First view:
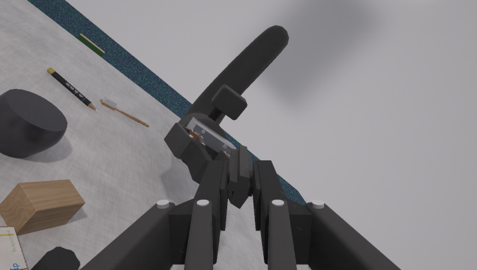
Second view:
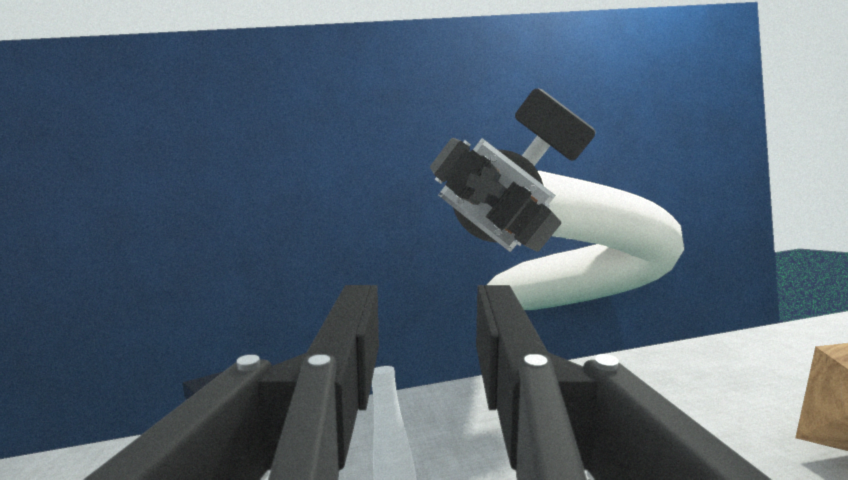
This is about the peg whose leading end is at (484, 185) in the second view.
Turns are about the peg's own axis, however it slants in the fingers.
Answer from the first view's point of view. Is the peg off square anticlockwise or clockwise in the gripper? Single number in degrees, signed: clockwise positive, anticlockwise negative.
18.0

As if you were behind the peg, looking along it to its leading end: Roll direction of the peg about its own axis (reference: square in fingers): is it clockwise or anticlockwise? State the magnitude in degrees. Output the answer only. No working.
clockwise, 18.0°

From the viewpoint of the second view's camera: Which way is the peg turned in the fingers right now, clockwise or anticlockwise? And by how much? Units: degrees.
anticlockwise, 18.0°

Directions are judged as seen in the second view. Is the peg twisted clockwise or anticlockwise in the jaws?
anticlockwise
